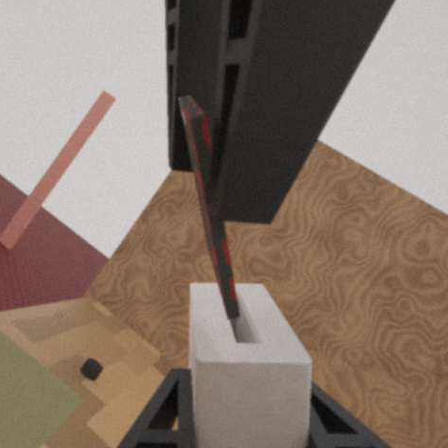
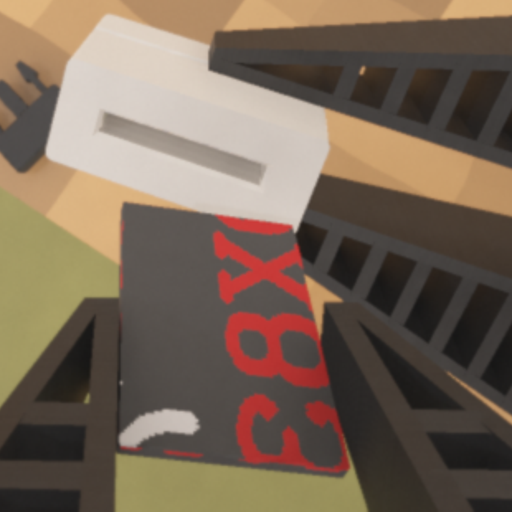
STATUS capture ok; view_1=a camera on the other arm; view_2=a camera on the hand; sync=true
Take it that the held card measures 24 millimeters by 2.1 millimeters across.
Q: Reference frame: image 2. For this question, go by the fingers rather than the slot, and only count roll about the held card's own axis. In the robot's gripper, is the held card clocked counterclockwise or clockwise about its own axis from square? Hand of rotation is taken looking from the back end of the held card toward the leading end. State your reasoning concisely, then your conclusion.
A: Across its leading end, its midline runs from x=121, y=205 to x=290, y=228
Square in the fingers, that would run from x=120, y=215 to x=293, y=218
So it's rolled about 10° clockwise
Answer: clockwise

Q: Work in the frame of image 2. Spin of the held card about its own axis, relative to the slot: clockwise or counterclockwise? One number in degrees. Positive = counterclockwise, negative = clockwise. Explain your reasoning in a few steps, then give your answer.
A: Across its leading end, its midline runs from x=121, y=205 to x=290, y=228
Matched to the slot, that would run from x=122, y=202 to x=288, y=230
So it's rolled about 2° counterclockwise
Answer: 2

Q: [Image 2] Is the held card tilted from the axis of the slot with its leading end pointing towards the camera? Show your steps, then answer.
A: Leading end at x=206, y=217
30 mm back along its center line: x=231, y=441
If it were straight, that would be at x=176, y=384
The difference has a component of 51.2 px away from the camera
At about 7.58 px/mm, that's 51.2 / 7.58 = 6.8 mm
Its back end leans asin(6.8 / 30) = 13° that way, so its leading end points towards the camera
Answer: yes

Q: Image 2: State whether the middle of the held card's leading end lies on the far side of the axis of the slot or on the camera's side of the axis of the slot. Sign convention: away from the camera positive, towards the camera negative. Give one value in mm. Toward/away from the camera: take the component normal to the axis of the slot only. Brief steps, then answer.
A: Image 2: leading end at x=206, y=217, slot at x=180, y=150
Image 1: leading end at x=222, y=279, slot at x=237, y=313
Let g be the gap along the axis, d the offset away from image 2's camera, and s the offset to the right in image 2
s ≈ 5.7 mm
In image 2 it looks 7.7 mm out along the axis: 0.48 g + 0.87 d - 0.05 s = 7.7
In image 1 it looks 5.8 mm out along the axis: 0.93 g - 0.08 d - 0.35 s = 5.8
Solving: g = 8.8 mm, d = 4.3 mm
Answer: 4.3

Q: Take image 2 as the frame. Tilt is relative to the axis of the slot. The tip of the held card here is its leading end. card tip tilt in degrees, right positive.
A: -13

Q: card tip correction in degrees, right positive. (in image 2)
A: 13
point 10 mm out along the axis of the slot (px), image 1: x=238, y=264
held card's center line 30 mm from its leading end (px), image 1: x=192, y=117
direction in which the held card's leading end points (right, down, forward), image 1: [0.20, 0.92, 0.34]
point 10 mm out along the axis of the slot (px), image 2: x=170, y=184
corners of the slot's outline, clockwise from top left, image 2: x=103, y=113, x=267, y=168, x=259, y=188, x=97, y=133
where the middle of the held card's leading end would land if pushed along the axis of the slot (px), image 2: x=212, y=184
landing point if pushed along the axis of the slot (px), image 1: x=220, y=325

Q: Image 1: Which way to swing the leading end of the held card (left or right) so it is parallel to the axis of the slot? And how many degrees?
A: left, 10°

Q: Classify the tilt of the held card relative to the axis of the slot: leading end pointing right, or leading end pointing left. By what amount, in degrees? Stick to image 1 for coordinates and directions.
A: right, 10°
